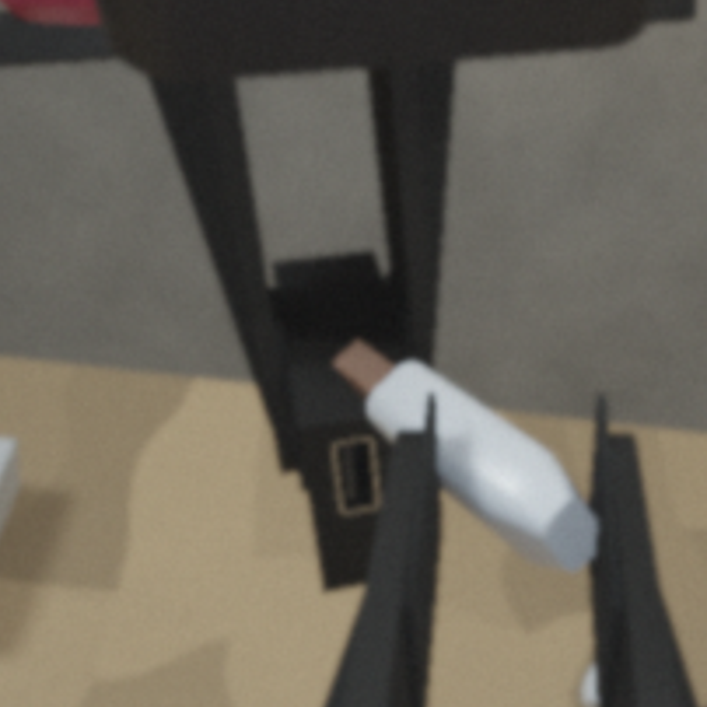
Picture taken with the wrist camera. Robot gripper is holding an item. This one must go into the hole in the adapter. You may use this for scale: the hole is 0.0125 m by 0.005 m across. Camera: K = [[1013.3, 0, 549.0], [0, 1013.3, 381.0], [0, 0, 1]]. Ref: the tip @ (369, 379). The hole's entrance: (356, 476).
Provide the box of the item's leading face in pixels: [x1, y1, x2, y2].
[331, 338, 403, 418]

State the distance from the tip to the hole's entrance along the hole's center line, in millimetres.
2.0

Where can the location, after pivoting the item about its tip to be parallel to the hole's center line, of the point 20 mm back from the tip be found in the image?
(394, 470)

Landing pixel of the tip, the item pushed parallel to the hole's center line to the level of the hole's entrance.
(366, 371)

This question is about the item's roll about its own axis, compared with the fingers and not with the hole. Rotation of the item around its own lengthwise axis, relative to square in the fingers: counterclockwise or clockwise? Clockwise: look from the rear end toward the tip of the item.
Counterclockwise

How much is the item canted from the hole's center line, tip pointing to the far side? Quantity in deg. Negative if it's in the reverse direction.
5.1

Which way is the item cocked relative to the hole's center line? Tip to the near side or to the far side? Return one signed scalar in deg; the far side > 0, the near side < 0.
5.1

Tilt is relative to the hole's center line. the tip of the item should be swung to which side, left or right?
right

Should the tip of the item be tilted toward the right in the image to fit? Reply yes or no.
yes

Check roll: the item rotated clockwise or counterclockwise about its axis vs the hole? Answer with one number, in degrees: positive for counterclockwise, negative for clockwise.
28.4

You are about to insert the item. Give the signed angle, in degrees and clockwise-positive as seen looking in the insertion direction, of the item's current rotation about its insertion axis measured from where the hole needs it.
-28.4°

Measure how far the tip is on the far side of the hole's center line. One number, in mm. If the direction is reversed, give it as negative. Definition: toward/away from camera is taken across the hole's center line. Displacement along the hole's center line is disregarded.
-17.4

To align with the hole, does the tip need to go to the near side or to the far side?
Far side
